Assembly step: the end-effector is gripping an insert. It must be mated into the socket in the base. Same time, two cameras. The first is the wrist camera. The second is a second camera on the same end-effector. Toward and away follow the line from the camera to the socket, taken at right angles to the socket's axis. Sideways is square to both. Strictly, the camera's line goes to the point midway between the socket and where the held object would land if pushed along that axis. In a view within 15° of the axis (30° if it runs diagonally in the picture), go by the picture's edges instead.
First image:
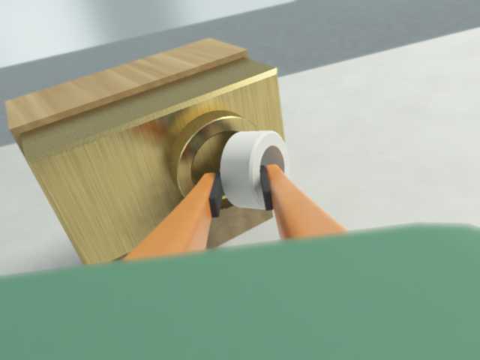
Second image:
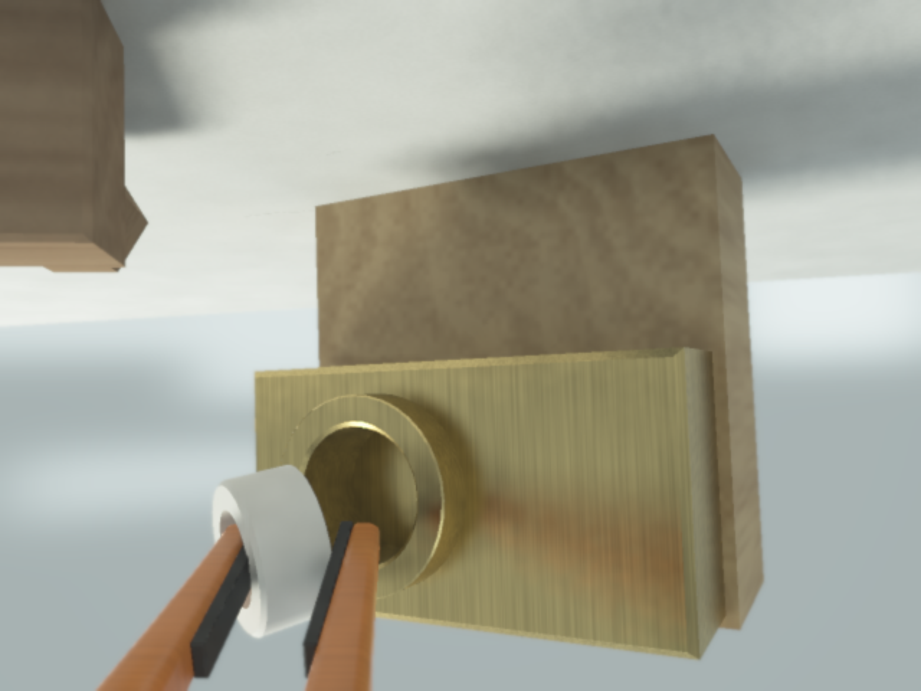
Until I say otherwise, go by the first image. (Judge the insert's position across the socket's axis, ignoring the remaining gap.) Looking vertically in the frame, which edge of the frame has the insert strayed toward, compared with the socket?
The top edge

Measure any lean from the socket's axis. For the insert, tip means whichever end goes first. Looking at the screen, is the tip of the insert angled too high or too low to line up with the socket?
Too low

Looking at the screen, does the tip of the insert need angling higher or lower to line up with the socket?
Higher

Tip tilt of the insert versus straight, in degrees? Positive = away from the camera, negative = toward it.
-9.8°

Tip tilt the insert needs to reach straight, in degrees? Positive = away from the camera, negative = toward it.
+9.8°

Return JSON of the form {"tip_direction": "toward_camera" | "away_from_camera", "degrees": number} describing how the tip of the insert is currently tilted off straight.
{"tip_direction": "toward_camera", "degrees": 9.8}

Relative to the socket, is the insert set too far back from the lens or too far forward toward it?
Too far forward toward the lens, 4.9 mm.
